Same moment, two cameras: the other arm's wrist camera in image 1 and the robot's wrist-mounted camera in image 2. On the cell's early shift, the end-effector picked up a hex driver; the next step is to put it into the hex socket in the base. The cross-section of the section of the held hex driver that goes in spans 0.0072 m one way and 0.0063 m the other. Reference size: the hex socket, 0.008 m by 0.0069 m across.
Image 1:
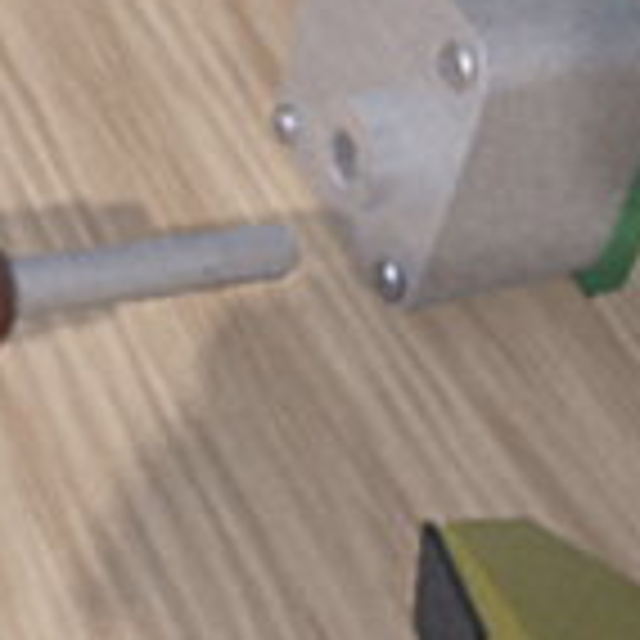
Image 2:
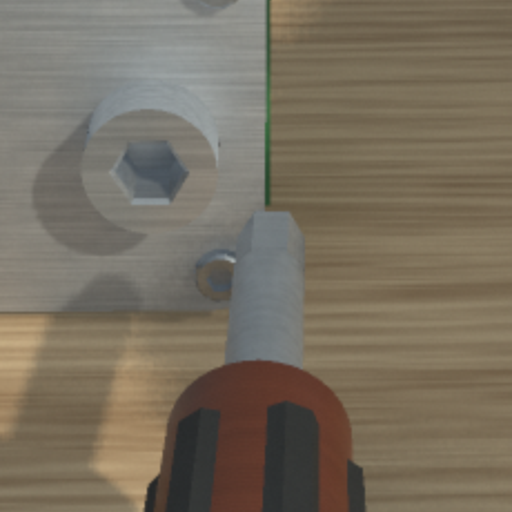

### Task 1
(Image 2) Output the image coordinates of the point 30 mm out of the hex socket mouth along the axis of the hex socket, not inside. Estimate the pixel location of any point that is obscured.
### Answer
(135, 302)

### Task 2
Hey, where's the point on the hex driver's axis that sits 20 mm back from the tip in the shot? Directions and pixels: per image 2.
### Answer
(265, 328)

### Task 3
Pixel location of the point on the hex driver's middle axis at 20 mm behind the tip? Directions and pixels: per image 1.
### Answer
(134, 271)

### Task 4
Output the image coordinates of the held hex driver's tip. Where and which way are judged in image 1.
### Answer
(286, 250)

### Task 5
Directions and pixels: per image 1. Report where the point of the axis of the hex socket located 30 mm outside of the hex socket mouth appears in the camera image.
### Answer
(133, 193)

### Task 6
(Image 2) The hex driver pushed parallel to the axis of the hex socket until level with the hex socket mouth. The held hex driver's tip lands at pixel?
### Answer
(268, 176)

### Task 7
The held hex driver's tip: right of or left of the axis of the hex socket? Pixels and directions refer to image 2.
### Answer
right

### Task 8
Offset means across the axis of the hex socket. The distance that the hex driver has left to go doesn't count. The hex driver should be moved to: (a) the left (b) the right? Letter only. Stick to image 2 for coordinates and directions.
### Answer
a

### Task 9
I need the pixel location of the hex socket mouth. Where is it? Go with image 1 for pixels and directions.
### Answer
(341, 156)

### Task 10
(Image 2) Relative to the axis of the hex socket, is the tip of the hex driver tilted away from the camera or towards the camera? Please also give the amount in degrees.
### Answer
away, 1°

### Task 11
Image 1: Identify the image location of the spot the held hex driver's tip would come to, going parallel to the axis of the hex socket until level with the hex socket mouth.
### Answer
(388, 229)

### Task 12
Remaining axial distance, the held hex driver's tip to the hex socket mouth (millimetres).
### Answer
15 mm

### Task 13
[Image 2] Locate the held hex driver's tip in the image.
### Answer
(271, 236)

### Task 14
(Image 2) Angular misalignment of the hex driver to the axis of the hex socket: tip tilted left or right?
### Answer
right

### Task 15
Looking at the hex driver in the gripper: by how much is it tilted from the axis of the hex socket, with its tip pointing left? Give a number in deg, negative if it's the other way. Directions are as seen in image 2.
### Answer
-3

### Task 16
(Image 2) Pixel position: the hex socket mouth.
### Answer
(149, 172)
